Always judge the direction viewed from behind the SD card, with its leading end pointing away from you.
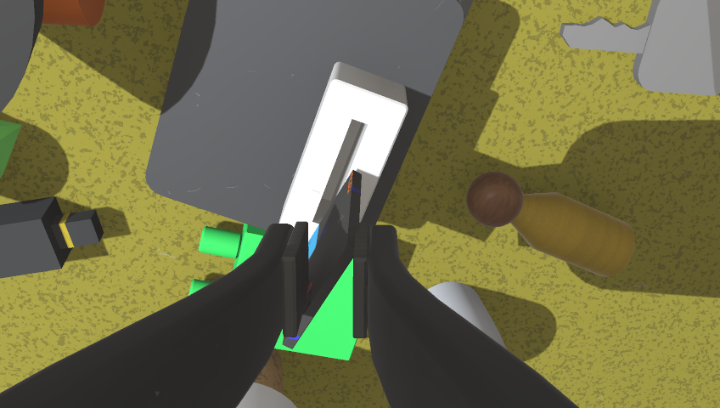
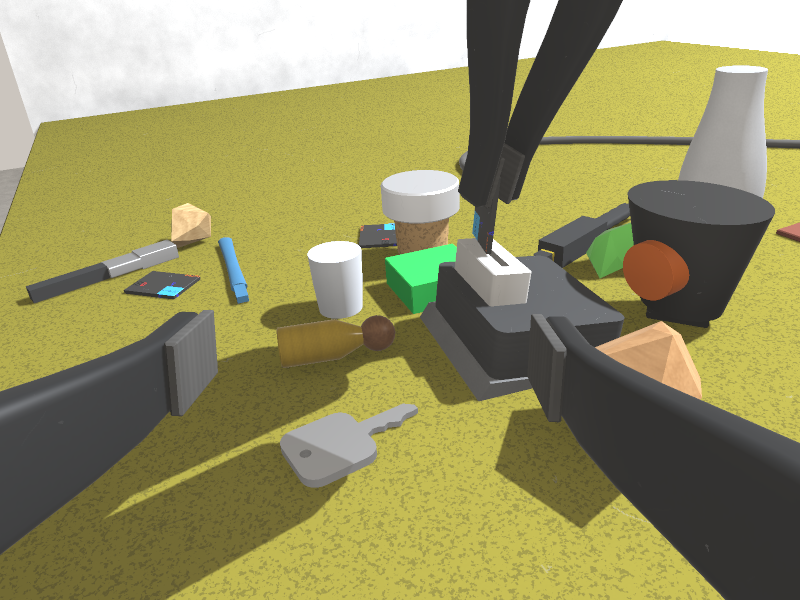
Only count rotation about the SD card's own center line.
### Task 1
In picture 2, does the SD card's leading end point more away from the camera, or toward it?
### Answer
Away
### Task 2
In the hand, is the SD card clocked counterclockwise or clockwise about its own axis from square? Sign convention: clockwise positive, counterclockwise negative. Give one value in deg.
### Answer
29.6
